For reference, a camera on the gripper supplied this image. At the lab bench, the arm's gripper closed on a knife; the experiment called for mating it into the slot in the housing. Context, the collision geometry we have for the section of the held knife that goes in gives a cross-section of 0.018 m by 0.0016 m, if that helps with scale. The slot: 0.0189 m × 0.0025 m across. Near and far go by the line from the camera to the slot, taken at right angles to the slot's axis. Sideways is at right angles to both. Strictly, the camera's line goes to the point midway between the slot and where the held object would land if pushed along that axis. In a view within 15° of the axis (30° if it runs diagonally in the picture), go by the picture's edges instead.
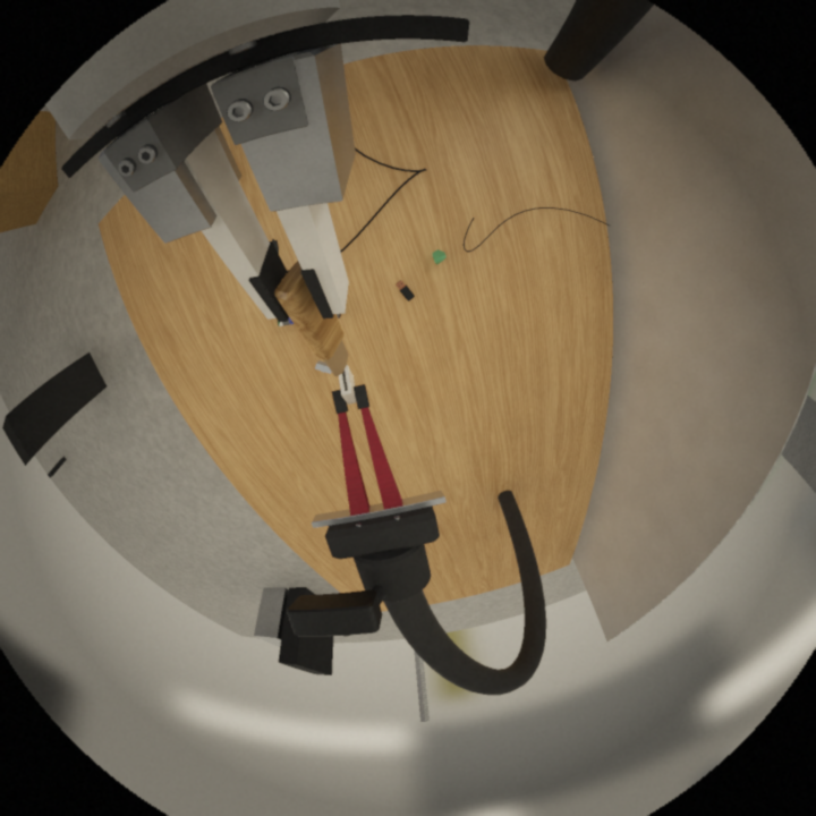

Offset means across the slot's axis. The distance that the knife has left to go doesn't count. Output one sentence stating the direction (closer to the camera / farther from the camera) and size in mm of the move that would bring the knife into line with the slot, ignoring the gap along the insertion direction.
Move it 5.7 mm farther from the camera.
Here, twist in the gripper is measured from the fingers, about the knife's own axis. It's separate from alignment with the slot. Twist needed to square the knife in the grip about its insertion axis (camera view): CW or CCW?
CCW
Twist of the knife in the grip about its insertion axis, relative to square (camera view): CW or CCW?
CW
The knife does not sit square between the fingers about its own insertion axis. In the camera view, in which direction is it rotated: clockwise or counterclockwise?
Clockwise
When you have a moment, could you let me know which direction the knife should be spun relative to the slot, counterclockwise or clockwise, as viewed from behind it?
Counterclockwise
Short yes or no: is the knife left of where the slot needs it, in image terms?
No
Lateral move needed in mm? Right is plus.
-3.5 mm
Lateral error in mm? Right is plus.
3.5 mm
